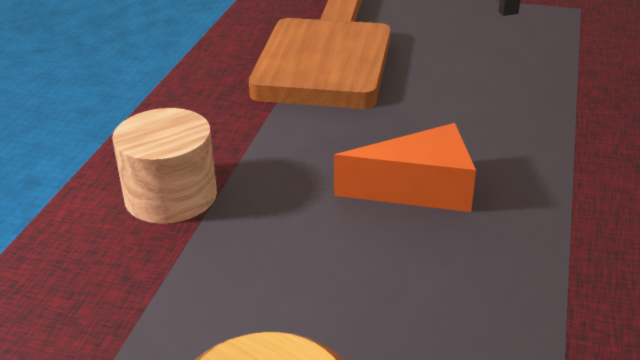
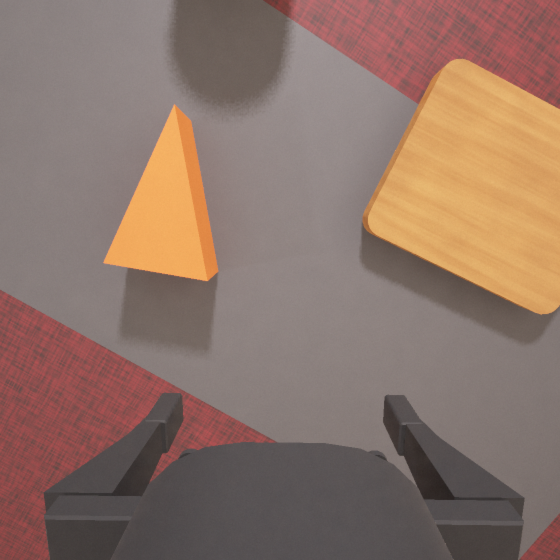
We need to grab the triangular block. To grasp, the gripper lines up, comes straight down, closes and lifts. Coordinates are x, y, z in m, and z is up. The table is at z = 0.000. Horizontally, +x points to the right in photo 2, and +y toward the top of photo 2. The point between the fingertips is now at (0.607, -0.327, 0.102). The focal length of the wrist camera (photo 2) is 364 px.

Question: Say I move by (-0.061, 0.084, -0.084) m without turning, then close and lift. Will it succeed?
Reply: Yes.
